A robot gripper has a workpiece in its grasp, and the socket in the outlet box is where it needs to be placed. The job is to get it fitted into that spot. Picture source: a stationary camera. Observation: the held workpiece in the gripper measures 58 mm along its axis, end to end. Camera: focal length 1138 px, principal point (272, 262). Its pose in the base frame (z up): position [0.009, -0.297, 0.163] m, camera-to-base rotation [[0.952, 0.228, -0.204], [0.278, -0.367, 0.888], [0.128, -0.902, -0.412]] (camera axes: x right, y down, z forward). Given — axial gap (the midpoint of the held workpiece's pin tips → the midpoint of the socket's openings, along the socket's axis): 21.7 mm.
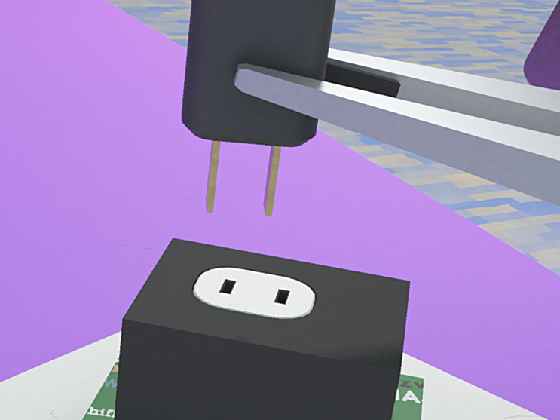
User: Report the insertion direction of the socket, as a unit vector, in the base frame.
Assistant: [0.00, 0.00, -1.00]
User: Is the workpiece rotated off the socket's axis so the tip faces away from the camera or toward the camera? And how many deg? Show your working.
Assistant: If it were straight, the workpiece would be seen about 68° from end-on
It's seen about 65° from end-on
Its rear end leans 68 - 65 = 3° toward the camera, so its tip points away from the camera
Answer: Away, 3°
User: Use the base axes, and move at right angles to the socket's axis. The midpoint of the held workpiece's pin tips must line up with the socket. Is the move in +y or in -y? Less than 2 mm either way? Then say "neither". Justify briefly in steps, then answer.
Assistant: Move right ≈ 6.0 mm, along [0.97, 0.25, 0.00]
Move away from the camera ≈ 5.3 mm, along [-0.25, 0.97, 0.00]
y: 6.0 × 0.25 + 5.3 × 0.97 = 6.6 mm
Answer: +y
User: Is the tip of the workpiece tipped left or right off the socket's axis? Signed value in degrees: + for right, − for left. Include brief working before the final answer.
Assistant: Tip at (238, 209)
30 mm back along its center line: (254, 76)
If it were straight, that would be at (255, 74)
The difference has a component of 0.5 px left
At about 4.88 px/mm, that's 0.5 / 4.88 = 0.1 mm
Its rear end leans asin(0.1 / 30) = 0° that way
Answer: 0
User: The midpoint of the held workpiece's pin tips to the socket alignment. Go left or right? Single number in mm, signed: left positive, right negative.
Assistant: -6.0
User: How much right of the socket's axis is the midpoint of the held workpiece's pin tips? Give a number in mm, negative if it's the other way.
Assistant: -6.0
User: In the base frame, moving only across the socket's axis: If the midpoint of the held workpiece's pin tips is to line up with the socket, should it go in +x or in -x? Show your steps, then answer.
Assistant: Move right ≈ 6.0 mm, along [0.97, 0.25, 0.00]
Move away from the camera ≈ 5.3 mm, along [-0.25, 0.97, 0.00]
x: 6.0 × 0.97 + 5.3 × -0.25 = 4.5 mm
Answer: +x
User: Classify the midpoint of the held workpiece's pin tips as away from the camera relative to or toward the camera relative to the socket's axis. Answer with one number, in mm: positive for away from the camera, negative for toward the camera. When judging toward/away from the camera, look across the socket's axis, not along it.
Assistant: -5.3
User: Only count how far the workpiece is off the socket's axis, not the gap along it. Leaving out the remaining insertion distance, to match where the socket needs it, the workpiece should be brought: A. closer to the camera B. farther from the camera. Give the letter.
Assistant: B
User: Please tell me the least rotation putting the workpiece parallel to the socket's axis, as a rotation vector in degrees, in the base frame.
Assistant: [-3, 0, 0]
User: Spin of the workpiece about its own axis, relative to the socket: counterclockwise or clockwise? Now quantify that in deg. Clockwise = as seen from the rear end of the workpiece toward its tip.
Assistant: Counterclockwise, 14°
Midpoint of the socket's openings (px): (254, 291)
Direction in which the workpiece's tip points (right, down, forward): [-0.12, 0.88, 0.45]
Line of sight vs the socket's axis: 64°
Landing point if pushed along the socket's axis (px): (227, 298)
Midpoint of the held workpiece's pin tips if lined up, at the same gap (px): (266, 204)
